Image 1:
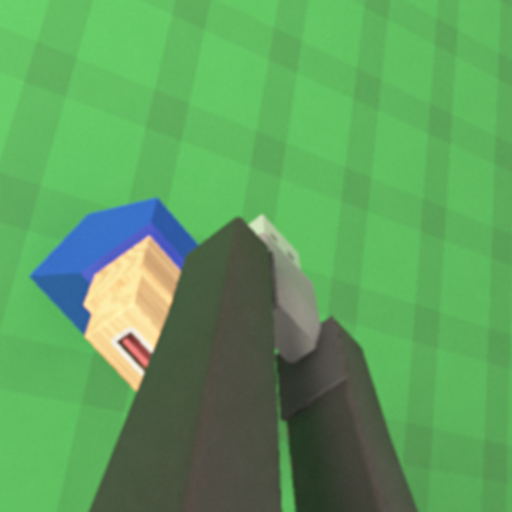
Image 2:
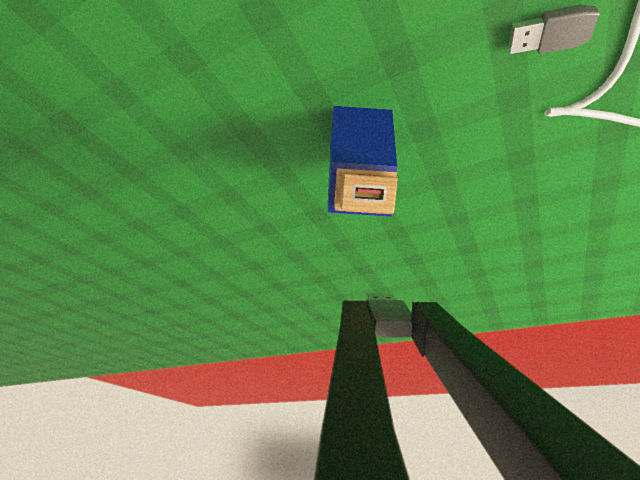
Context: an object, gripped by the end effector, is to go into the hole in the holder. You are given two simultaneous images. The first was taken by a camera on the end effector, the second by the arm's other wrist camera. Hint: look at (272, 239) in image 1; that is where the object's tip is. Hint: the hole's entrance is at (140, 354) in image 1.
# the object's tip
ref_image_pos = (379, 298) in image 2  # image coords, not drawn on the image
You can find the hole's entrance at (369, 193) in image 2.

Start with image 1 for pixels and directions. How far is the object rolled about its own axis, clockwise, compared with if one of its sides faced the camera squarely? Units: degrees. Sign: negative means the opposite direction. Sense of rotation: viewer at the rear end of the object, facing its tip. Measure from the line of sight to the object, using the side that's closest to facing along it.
-35
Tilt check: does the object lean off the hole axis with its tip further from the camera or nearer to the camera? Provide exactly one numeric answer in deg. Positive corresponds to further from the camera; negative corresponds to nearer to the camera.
0
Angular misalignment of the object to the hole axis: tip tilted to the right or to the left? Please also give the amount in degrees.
0°
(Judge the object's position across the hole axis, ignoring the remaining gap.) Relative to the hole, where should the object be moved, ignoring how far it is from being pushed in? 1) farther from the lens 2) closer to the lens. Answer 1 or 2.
1
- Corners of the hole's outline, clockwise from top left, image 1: (115, 341), (131, 330), (164, 367), (149, 377)
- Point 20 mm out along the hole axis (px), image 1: (127, 414)
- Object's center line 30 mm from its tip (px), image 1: (279, 322)
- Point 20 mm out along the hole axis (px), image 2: (376, 197)
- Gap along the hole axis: 6 mm
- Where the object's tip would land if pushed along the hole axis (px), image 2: (377, 293)
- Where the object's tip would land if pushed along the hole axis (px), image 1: (271, 227)
